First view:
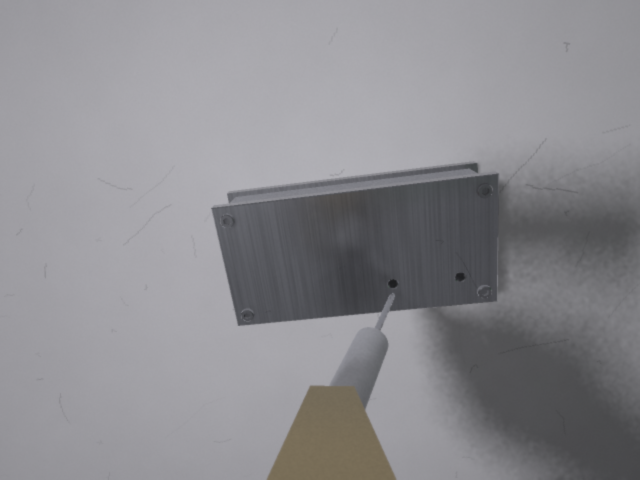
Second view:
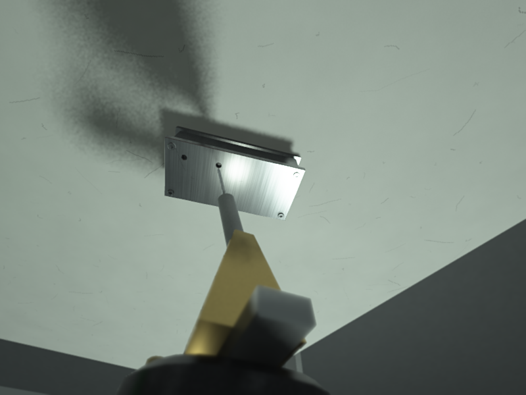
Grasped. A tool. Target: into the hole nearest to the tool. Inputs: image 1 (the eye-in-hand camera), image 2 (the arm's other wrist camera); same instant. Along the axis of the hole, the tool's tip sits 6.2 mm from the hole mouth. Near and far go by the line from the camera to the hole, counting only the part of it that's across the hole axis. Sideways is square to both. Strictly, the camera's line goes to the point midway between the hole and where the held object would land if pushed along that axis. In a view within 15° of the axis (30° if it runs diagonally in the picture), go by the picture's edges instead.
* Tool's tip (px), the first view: (393, 293)
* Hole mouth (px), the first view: (393, 284)
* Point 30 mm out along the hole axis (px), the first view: (404, 323)
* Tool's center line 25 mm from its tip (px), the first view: (379, 324)
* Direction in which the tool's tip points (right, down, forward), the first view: [0.34, -0.29, 0.89]
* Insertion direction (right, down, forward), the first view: [0.04, -0.34, 0.94]
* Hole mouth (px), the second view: (218, 165)
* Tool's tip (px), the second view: (218, 168)
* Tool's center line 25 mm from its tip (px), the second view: (223, 188)
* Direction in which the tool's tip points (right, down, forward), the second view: [-0.26, -0.65, 0.72]
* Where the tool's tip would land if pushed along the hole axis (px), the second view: (219, 164)
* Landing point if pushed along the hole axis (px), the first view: (391, 286)

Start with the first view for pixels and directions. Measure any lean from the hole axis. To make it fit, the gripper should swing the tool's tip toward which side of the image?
Left

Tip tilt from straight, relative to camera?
7.1° away from the camera.

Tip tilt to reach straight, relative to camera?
7.1° toward the camera.

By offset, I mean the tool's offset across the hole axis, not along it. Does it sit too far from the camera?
Yes.

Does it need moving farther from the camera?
No.
